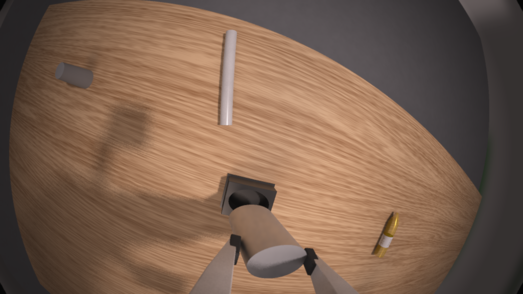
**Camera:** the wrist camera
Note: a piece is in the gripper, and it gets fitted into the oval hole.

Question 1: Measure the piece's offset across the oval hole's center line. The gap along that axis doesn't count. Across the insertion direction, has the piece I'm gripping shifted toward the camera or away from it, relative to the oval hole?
It has shifted away from the camera.

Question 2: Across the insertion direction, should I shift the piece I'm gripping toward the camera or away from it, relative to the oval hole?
I should shift it toward the camera.

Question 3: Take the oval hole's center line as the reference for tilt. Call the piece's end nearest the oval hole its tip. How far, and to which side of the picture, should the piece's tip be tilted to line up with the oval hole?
9° to the right

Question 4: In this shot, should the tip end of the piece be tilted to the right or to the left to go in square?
It should be tilted to the right.

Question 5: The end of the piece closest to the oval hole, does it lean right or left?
It leans left.

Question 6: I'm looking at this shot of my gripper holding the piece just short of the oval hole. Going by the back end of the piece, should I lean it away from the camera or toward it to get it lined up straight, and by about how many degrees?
Toward the camera, 4°
